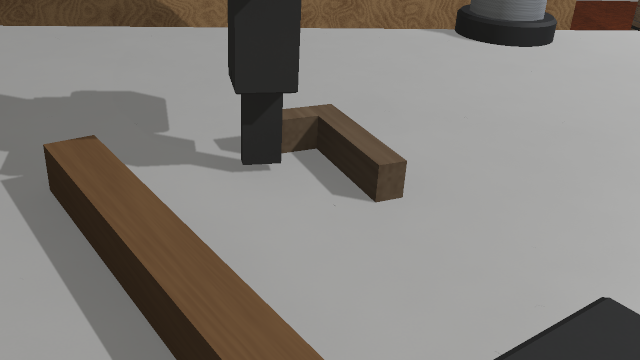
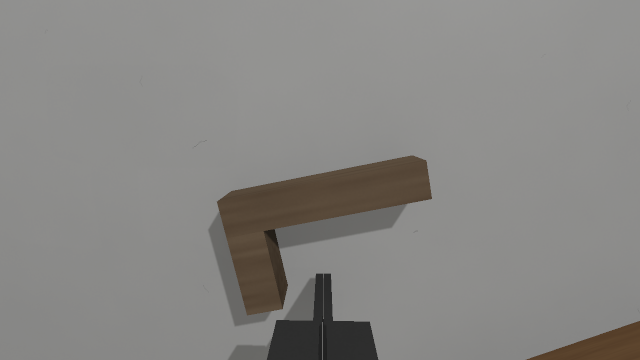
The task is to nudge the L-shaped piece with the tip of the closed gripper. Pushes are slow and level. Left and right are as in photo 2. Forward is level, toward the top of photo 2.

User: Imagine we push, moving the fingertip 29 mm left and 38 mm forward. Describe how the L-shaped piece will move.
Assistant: It slides, and turns clockwise by about 25° (seen from above).

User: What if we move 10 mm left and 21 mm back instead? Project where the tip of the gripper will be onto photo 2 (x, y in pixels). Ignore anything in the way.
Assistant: (300, 335)
